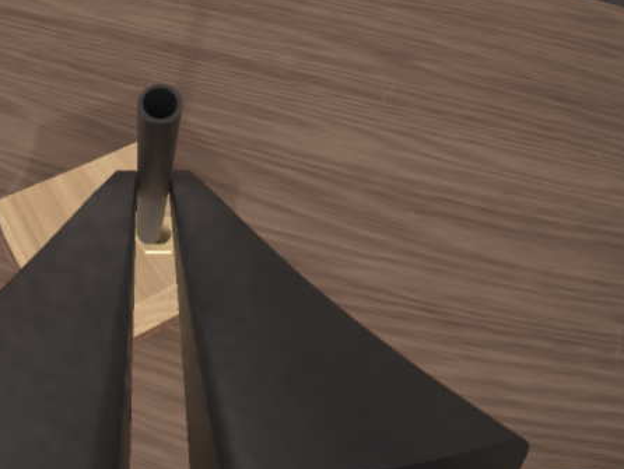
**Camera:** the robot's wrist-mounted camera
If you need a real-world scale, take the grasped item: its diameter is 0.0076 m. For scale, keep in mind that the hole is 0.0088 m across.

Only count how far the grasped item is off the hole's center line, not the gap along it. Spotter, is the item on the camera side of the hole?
Yes

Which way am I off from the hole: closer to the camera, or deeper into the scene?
Closer to the camera.

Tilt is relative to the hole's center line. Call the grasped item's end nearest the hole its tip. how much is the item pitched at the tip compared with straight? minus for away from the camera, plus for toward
-20.5°

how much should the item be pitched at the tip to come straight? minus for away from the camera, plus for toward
+20.5°

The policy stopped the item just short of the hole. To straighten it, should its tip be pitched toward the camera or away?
Its tip should be pitched toward the camera.

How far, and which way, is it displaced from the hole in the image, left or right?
3 mm left
